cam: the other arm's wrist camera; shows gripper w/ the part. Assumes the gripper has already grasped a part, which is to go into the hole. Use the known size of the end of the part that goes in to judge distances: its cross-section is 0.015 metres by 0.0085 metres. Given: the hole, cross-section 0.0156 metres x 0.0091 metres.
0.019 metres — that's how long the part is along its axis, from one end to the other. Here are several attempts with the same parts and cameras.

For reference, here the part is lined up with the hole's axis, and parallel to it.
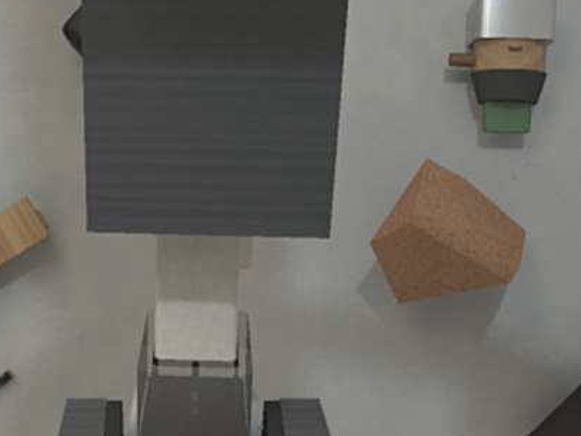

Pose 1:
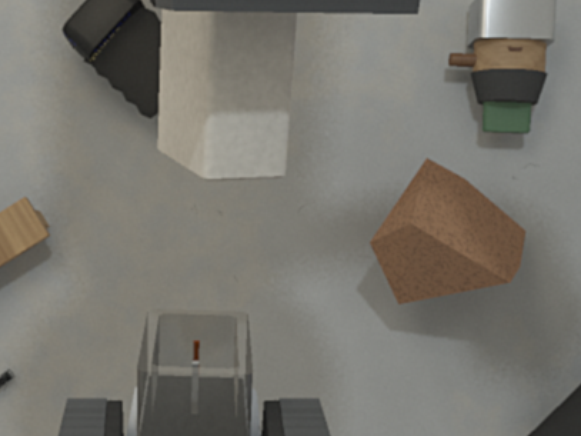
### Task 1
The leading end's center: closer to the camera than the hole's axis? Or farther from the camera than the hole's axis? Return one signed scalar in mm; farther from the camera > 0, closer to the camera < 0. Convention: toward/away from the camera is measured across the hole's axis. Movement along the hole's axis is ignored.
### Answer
-4.1

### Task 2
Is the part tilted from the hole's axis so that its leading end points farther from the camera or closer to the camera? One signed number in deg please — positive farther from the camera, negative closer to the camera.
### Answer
0

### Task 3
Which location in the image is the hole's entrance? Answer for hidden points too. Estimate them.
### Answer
(196, 339)

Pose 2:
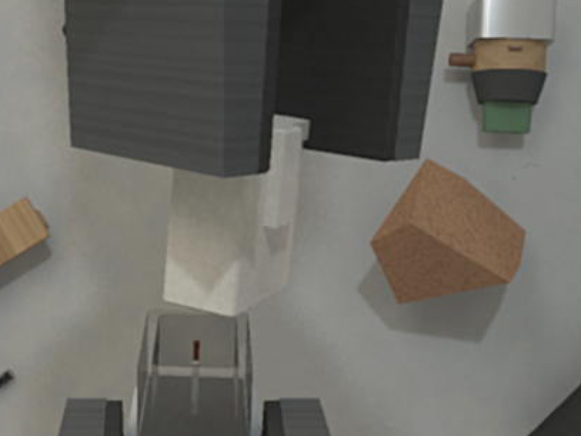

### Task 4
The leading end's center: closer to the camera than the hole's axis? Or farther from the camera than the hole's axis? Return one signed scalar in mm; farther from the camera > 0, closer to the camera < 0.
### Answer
-0.1

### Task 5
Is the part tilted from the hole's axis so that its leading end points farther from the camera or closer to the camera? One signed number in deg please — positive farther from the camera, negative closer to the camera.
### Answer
-2

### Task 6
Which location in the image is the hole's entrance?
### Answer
(196, 339)

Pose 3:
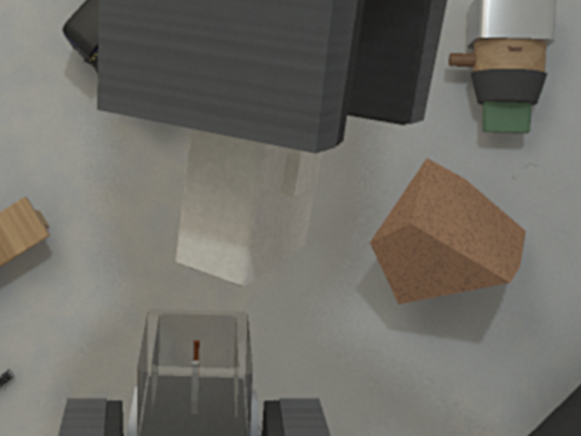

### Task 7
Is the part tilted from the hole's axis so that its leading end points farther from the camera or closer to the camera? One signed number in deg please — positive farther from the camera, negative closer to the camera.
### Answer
+7

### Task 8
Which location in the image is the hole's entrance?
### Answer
(196, 339)
